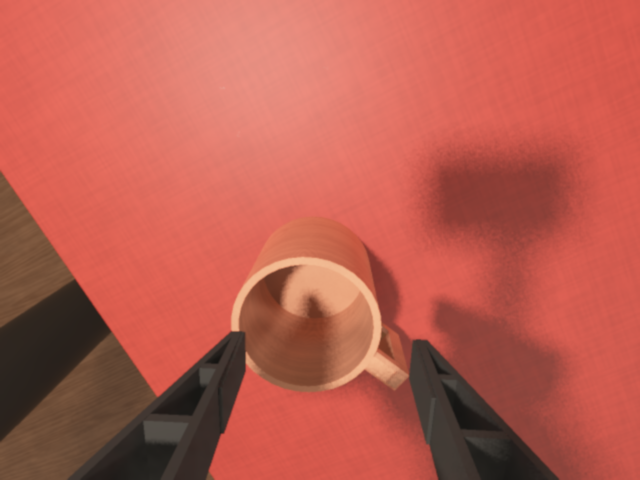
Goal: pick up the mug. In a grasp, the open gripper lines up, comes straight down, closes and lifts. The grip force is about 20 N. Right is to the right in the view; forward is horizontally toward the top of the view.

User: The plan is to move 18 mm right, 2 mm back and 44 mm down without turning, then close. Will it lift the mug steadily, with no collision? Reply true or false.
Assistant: true

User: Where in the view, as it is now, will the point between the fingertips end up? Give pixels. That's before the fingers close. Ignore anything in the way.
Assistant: (366, 311)
